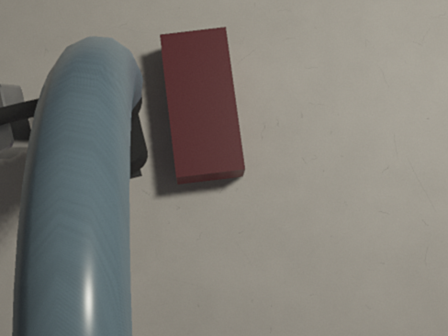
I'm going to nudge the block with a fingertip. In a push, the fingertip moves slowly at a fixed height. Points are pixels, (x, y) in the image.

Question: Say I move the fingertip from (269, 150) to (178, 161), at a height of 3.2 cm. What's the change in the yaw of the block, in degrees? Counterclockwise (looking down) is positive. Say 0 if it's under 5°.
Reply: -40
